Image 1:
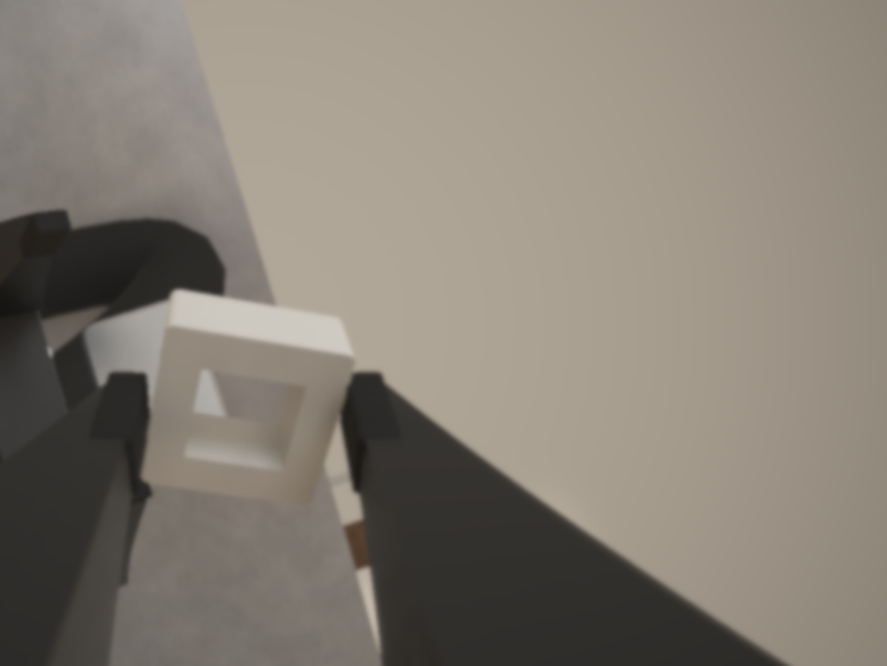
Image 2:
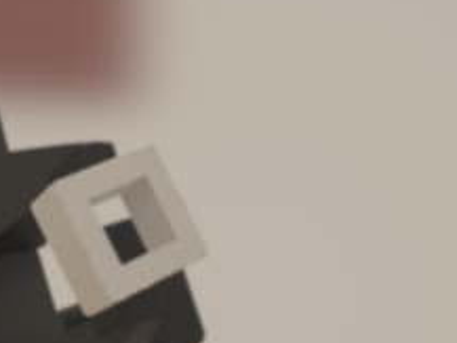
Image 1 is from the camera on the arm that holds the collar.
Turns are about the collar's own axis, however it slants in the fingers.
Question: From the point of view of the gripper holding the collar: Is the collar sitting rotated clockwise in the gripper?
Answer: yes
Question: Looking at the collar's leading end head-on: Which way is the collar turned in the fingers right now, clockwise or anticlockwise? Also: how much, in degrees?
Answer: anticlockwise, 11°
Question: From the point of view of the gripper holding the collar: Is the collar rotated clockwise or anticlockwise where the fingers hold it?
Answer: clockwise
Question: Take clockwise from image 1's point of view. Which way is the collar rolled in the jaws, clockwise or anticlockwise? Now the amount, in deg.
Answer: clockwise, 11°
